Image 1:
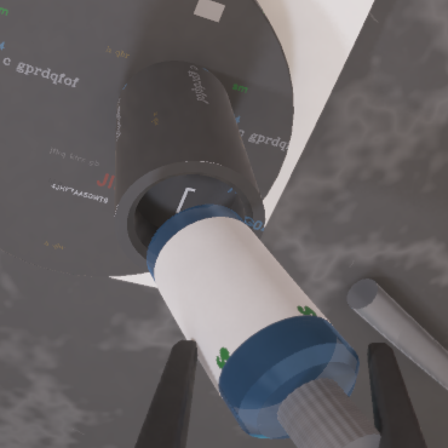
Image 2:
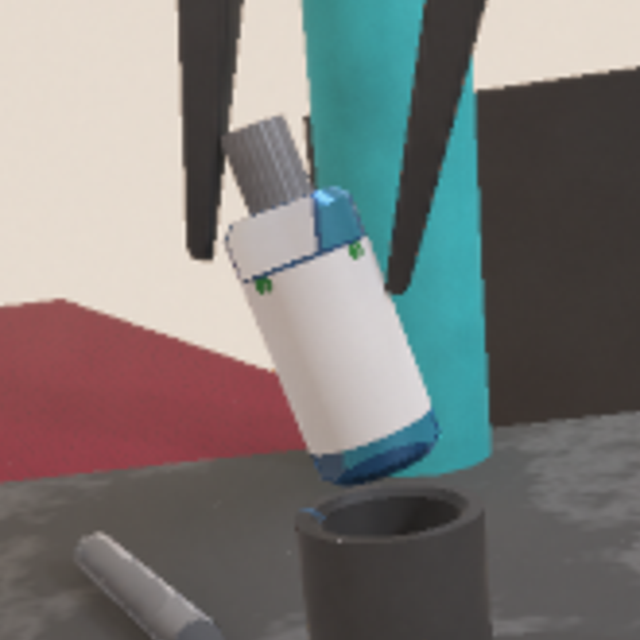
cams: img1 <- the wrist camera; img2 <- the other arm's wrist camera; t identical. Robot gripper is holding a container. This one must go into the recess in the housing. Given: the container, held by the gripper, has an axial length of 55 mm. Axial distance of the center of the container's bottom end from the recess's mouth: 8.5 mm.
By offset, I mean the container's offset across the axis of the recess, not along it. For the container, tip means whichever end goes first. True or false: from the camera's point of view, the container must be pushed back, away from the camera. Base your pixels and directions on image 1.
True

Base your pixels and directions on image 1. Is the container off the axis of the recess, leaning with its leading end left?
yes

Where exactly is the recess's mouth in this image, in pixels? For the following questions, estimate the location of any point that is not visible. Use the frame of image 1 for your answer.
(190, 225)

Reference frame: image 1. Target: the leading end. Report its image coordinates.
(194, 243)

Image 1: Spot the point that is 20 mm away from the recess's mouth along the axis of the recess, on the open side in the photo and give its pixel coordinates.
(201, 290)

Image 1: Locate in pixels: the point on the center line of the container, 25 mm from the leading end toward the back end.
(251, 326)

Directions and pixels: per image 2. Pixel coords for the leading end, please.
(384, 464)

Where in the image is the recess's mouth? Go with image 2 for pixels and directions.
(389, 509)

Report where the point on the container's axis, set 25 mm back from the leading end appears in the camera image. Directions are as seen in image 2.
(327, 319)

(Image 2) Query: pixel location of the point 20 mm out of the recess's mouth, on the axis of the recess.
(379, 392)

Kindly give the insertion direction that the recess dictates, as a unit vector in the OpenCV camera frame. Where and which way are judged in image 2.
[0.06, 0.96, 0.28]

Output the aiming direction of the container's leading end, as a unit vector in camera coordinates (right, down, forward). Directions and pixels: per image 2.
[0.34, 0.90, 0.27]

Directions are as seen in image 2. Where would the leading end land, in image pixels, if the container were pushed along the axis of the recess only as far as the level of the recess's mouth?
(389, 513)

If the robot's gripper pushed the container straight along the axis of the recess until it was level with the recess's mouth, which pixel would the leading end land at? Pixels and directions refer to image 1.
(189, 217)
